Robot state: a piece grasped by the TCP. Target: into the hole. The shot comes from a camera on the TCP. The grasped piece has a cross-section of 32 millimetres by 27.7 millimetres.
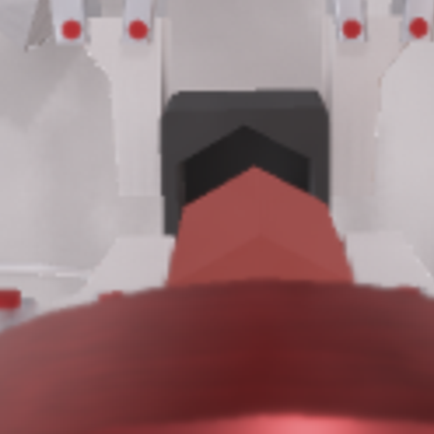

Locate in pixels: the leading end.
(256, 245)
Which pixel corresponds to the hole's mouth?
(246, 201)
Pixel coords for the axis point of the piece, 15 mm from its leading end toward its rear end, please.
(257, 268)
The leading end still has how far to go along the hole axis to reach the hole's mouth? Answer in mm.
Unclear from this far: probably 16 to 39 mm. A closer look would help.
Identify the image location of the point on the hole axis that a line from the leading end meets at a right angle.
(245, 233)
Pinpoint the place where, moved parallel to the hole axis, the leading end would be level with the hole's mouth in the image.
(256, 212)
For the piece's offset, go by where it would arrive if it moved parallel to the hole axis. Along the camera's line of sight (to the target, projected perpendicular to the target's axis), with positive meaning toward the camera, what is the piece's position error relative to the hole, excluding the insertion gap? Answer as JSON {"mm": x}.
{"mm": -2.5}
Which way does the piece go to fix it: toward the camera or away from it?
Toward the camera, 2.5 mm.
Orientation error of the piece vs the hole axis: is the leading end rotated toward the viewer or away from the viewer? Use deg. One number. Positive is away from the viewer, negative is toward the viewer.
+2
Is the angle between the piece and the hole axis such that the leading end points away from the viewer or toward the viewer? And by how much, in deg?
2° away
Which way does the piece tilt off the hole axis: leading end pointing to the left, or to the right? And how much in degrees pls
1° left
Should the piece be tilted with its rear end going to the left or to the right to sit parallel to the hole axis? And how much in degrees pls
1° left
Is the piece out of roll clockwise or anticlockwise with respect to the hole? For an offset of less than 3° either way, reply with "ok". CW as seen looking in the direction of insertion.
ok
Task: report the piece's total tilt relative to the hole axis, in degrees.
2
